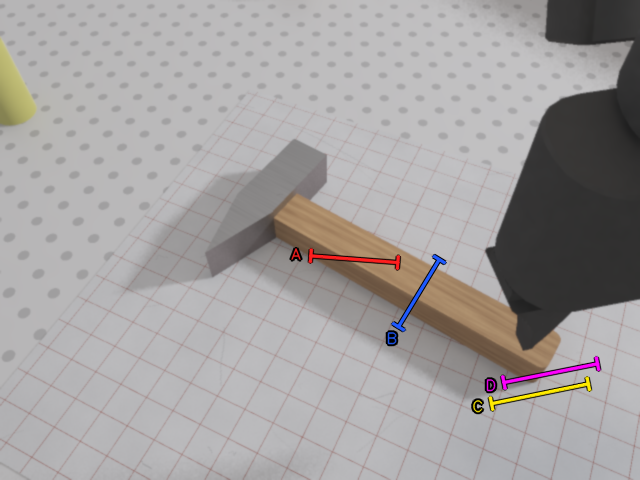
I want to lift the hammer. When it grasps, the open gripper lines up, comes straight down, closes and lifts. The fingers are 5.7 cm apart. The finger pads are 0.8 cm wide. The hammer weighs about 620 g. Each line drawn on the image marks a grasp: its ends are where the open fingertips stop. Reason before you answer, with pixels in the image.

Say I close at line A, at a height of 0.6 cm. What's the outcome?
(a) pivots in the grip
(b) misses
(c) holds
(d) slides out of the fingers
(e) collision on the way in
Open fingertips: (310, 255) and (397, 262)
Way in: a finger hits the hammer at (310, 237).
Answer: e
